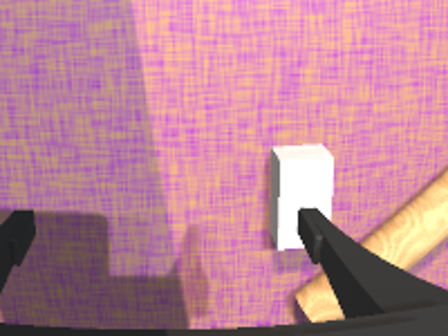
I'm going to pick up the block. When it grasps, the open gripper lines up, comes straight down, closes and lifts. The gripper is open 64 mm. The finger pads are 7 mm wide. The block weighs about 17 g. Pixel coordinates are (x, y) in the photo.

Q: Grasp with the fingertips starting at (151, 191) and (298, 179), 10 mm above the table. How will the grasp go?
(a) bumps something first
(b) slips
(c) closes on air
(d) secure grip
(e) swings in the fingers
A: a
